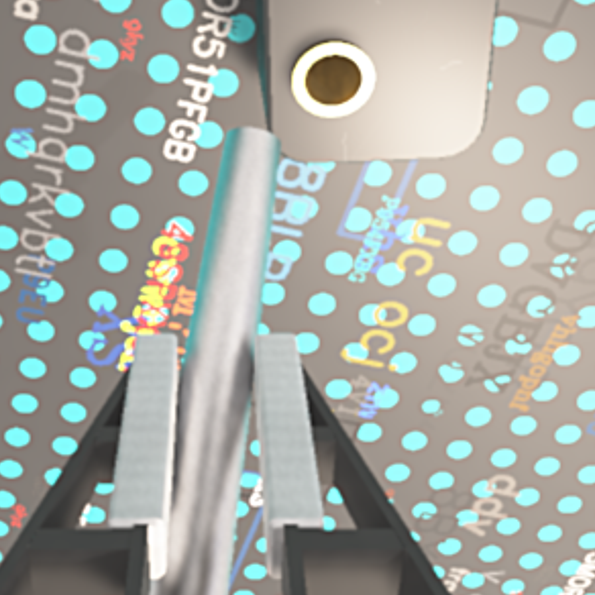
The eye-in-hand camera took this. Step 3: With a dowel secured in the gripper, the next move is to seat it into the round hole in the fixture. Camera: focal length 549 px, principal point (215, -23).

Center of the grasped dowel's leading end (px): (253, 140)
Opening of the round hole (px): (333, 80)
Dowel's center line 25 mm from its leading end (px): (232, 271)
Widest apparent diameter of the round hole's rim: 60 px
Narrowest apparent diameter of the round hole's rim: 53 px
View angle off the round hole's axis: 30 degrees
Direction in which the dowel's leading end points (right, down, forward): [0.19, -0.74, 0.65]
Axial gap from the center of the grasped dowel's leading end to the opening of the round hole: 17.3 mm
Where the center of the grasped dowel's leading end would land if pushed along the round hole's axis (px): (248, 98)

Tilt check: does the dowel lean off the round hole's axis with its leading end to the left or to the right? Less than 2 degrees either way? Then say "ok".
Right

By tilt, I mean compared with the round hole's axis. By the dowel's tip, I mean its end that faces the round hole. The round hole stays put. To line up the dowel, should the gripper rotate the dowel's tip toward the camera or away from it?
Rotate the tip 28° away from the camera.

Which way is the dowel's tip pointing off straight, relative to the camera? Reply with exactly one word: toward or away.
toward
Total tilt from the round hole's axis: 33 degrees
